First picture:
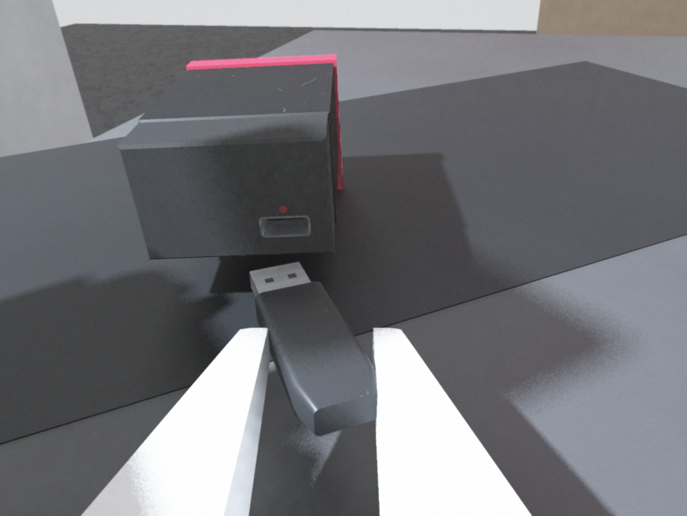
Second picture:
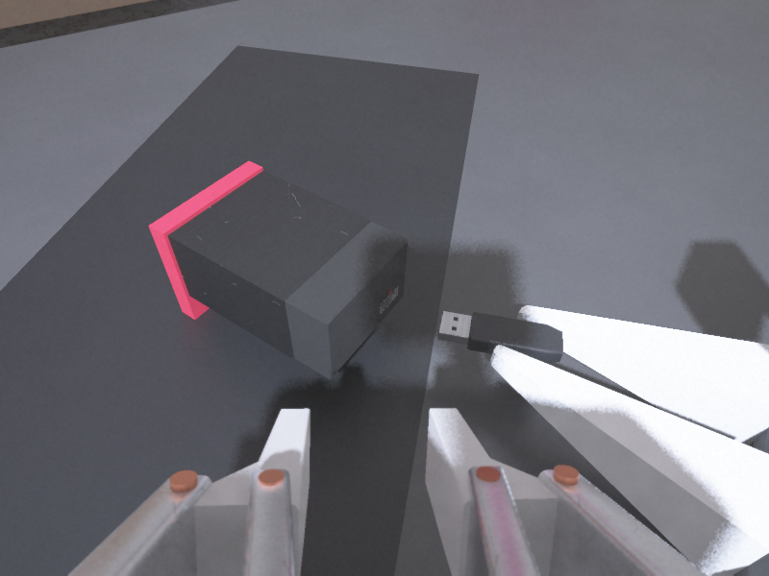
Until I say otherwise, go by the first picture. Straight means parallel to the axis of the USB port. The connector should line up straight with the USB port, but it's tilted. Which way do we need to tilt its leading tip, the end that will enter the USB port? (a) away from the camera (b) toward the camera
b

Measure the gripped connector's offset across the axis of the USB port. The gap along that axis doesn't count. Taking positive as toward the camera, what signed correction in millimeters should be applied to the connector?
-0.7 mm

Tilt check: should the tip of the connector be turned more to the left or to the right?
right

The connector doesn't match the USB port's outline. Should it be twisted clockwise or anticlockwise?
anticlockwise

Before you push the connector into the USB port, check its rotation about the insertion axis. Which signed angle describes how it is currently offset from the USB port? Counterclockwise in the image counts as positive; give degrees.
-3°

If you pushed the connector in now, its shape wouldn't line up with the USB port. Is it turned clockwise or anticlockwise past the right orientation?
It's turned clockwise past it.
